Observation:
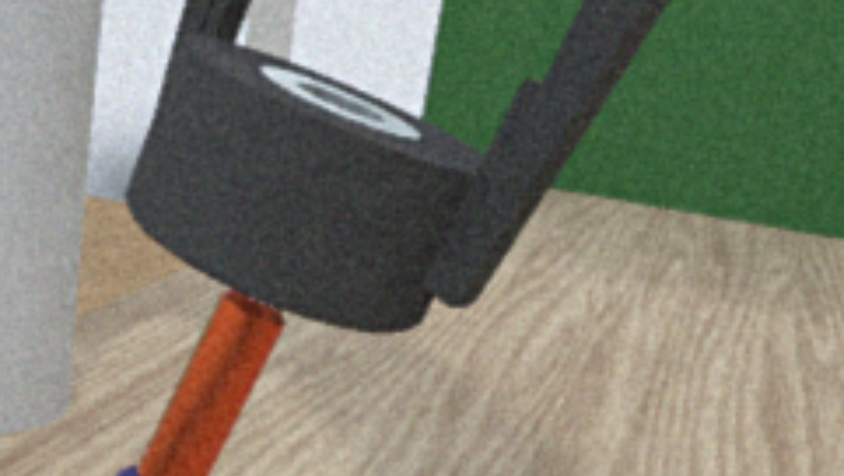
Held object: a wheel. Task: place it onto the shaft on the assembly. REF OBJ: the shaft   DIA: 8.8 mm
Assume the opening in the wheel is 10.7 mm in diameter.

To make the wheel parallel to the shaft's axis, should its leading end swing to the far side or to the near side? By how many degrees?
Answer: near side, 7°
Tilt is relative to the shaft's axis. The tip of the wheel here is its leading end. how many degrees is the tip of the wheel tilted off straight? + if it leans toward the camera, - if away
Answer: -7°
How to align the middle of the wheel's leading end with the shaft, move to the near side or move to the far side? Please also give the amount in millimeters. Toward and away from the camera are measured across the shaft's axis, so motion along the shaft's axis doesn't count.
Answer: Can't tell exactly from this view: probably between 3.0 mm to the near side and 7.0 mm to the far side. I'd look again from closer, or from another side.
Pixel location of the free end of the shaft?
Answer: (258, 297)
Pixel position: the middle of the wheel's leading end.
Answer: (274, 257)
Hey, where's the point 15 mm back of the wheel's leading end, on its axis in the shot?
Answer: (326, 134)
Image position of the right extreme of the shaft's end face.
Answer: (281, 308)
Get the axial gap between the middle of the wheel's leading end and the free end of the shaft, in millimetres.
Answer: 5.7 mm
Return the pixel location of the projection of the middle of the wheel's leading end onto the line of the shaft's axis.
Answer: (280, 254)
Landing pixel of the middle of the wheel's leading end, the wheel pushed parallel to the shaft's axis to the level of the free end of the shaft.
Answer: (252, 301)
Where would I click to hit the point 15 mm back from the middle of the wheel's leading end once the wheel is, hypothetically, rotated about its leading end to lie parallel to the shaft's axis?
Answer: (333, 136)
